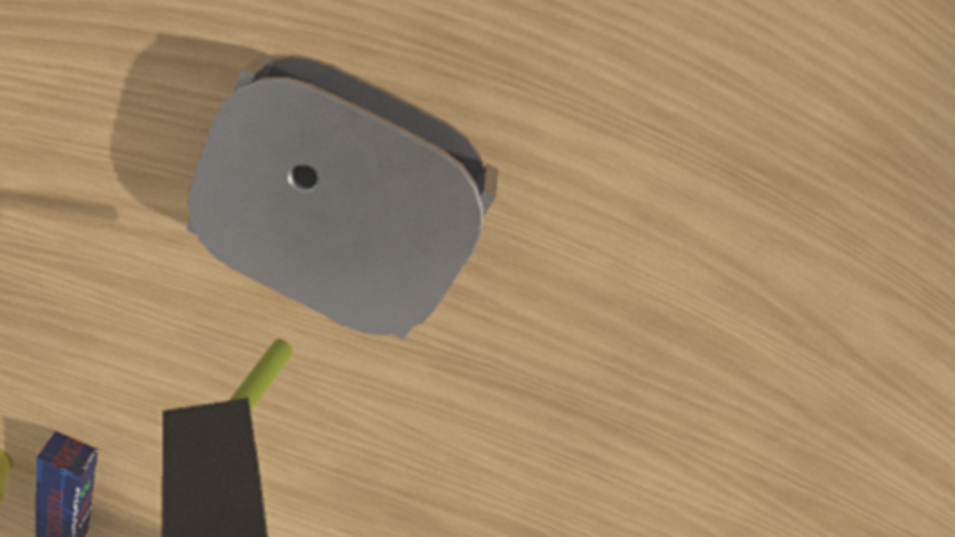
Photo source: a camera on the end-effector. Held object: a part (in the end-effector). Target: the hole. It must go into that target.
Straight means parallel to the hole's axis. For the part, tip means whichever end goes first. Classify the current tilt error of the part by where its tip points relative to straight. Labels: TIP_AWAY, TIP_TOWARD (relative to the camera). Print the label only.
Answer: TIP_TOWARD
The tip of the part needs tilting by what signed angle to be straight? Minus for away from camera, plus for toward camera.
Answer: -5°
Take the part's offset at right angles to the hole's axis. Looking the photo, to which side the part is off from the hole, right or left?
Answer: Right
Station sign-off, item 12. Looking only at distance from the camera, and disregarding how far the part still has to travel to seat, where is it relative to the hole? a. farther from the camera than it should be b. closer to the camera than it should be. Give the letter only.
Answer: a
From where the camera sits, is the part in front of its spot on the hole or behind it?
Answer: behind
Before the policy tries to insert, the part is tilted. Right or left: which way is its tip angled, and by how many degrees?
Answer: Right, 7 degrees
